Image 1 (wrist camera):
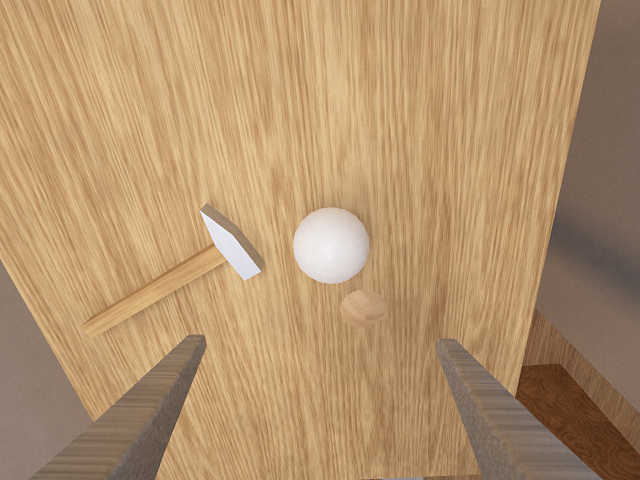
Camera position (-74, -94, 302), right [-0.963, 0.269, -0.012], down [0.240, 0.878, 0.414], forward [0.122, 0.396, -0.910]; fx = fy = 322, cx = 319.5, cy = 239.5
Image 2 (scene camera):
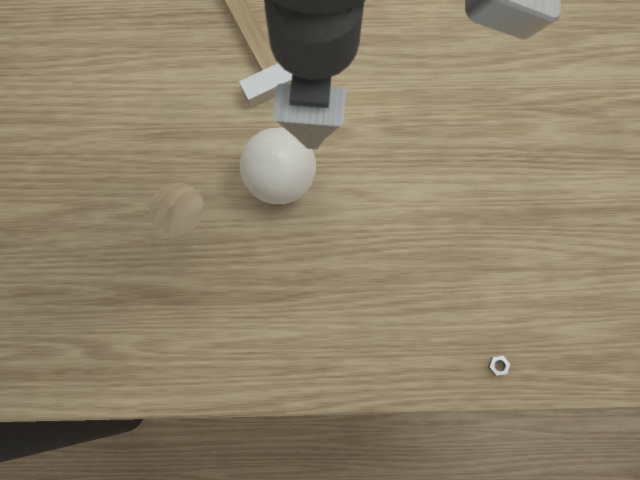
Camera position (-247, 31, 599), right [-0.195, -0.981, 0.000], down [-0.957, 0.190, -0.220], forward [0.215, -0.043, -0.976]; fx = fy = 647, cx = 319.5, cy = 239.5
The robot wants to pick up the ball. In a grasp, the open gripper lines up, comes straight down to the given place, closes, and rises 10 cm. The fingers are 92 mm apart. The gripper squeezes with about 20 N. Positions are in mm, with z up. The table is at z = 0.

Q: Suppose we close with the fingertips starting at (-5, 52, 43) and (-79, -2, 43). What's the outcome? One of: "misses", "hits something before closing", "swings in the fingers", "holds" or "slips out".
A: holds
